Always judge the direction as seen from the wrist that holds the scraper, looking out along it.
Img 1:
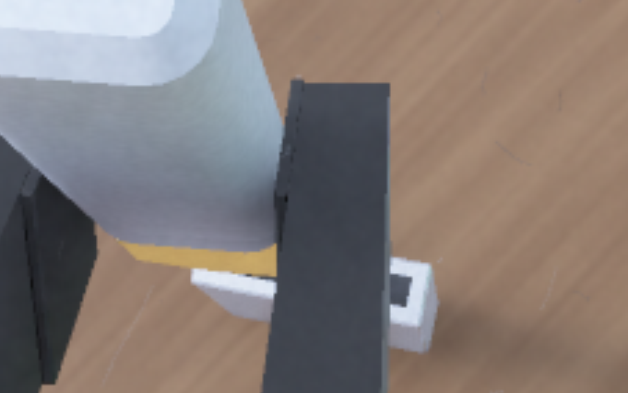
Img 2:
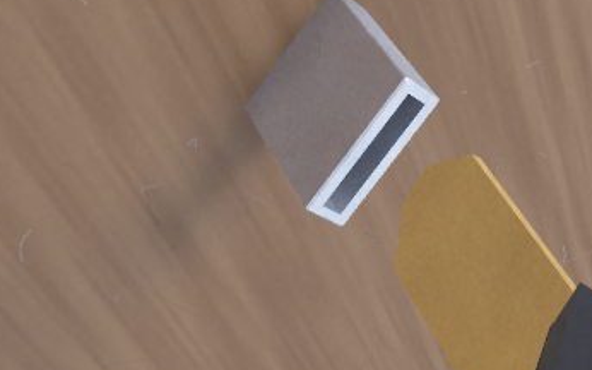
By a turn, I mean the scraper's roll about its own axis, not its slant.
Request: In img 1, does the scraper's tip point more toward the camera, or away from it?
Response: away

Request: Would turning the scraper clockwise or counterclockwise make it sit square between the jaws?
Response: counterclockwise
